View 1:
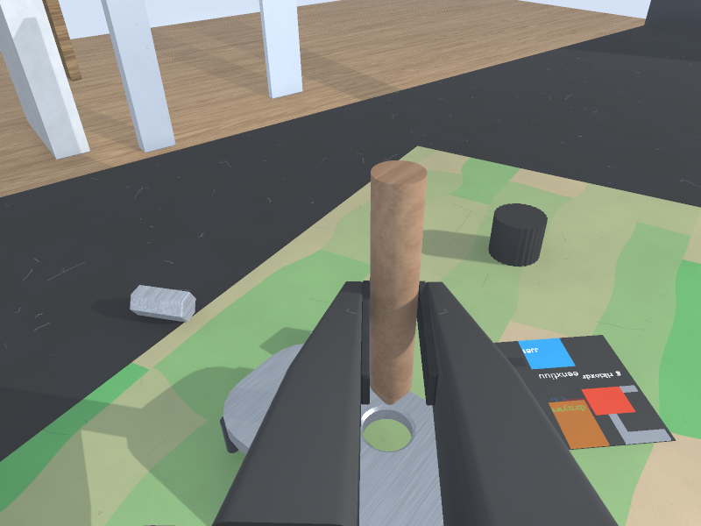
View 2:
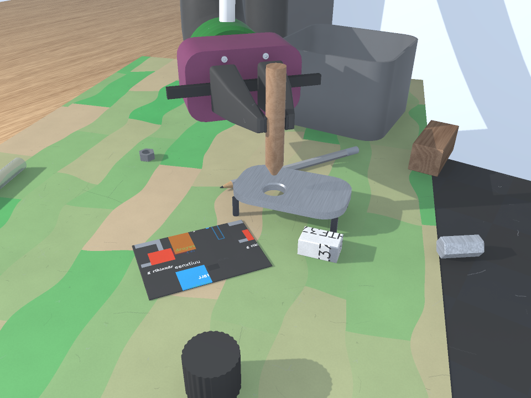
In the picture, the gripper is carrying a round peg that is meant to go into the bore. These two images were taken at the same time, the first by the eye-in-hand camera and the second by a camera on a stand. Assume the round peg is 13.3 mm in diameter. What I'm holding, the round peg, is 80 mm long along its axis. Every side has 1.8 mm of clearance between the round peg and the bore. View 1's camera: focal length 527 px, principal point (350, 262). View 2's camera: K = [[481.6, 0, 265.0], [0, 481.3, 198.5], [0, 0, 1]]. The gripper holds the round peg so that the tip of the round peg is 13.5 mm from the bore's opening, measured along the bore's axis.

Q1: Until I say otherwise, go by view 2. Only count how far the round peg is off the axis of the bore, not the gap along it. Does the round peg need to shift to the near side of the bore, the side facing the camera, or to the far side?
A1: far
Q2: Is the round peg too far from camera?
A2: No
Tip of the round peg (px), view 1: (389, 399)
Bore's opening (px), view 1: (387, 427)
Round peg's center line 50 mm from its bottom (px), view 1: (394, 274)
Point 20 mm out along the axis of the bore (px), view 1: (388, 387)
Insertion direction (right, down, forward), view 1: [0.02, 0.82, 0.57]
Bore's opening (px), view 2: (274, 189)
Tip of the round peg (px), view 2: (274, 173)
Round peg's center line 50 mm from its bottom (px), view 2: (275, 109)
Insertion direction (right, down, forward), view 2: [-0.01, 0.84, 0.54]
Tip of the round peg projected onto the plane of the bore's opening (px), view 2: (273, 189)
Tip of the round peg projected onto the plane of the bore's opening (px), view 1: (388, 426)
